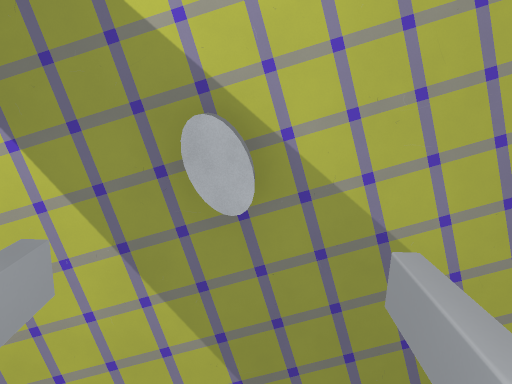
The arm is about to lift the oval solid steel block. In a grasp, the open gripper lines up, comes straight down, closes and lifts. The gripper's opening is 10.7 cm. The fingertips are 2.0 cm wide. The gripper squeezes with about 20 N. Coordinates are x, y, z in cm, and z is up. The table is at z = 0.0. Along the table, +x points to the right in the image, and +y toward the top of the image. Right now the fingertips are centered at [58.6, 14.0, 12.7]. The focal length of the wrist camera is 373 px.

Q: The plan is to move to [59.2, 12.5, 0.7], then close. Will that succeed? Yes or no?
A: No
